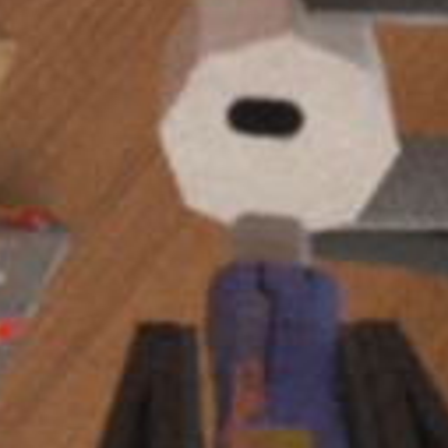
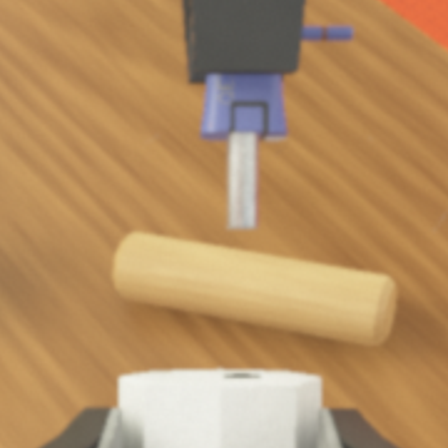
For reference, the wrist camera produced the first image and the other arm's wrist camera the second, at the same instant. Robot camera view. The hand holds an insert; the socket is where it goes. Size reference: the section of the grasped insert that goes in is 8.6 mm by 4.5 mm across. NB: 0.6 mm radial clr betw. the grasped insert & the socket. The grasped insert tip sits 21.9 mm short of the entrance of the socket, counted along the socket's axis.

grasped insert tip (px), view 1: (268,230)
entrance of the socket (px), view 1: (265,117)
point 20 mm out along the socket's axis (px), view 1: (268,220)
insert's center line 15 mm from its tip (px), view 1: (272,327)
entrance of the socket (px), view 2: (241,376)
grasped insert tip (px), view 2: (242,228)
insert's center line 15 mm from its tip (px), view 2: (243,124)
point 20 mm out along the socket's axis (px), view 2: (242,241)
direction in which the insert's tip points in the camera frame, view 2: [0.00, 0.99, 0.15]
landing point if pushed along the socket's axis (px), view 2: (242,376)
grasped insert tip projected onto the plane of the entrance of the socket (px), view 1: (265,117)
